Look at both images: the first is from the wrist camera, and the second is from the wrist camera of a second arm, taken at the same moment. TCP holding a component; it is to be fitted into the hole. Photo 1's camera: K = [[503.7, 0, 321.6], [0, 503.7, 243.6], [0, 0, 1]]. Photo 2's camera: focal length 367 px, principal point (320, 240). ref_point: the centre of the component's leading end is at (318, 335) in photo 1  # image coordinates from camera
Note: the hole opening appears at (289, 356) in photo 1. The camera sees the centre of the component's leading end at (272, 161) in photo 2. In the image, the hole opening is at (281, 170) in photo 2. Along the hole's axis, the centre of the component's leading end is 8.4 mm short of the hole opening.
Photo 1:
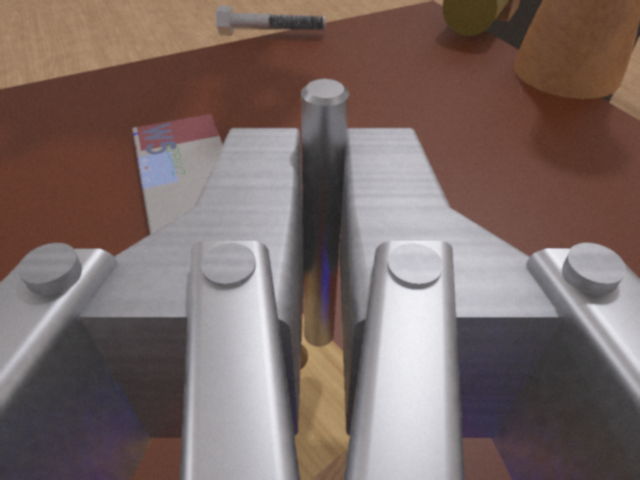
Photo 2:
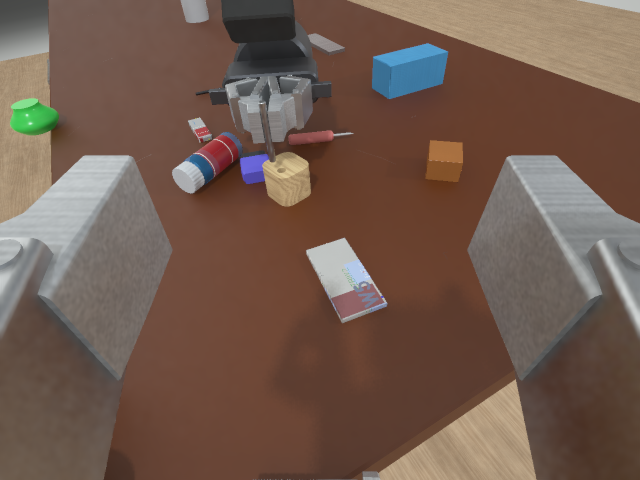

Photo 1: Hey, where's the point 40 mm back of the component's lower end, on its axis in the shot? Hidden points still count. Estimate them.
(323, 150)
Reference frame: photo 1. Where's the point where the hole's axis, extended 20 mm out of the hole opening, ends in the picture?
(283, 291)
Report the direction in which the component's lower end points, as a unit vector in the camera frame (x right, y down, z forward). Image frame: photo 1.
[-0.02, 0.70, 0.72]
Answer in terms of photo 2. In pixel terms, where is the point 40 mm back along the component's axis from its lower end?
(263, 112)
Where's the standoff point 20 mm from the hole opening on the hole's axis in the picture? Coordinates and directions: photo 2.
(278, 148)
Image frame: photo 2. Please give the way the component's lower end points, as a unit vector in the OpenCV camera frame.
[0.07, 0.71, 0.70]
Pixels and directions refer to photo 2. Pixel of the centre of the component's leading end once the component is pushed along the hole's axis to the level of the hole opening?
(274, 170)
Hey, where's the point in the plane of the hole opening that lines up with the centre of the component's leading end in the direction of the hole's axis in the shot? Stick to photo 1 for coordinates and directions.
(319, 360)
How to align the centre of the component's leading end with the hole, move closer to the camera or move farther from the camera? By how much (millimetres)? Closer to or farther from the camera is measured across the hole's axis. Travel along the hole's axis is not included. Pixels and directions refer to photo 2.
Closer, 1.7 mm
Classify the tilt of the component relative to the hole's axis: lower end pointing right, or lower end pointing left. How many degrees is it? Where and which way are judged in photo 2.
Right, 1°
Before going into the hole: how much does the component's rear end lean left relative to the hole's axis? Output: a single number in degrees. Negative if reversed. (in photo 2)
1
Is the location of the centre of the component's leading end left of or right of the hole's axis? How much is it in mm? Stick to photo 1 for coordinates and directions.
Right, 5.6 mm
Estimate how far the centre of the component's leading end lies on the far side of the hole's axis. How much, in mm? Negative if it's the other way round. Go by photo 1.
-1.3
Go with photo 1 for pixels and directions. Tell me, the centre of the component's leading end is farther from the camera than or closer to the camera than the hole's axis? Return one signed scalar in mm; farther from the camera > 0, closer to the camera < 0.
-1.3
